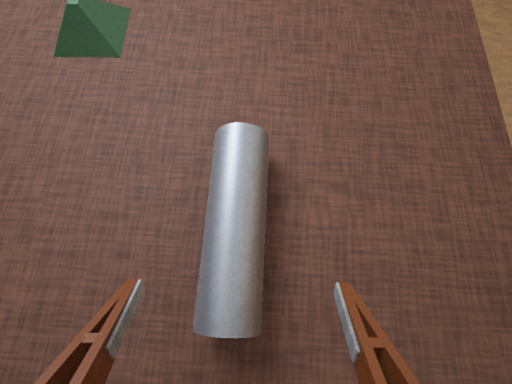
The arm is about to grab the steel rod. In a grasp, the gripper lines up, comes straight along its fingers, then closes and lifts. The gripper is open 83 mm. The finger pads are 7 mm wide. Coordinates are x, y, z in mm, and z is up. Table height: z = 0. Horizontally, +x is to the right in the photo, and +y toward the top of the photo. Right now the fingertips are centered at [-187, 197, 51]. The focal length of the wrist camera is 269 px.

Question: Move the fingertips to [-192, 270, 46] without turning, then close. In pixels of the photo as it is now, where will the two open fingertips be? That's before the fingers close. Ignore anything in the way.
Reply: [155, 140] and [309, 143]

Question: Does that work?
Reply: No.

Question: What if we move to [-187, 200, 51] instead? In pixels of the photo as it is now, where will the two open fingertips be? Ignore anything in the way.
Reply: [144, 276] and [333, 279]
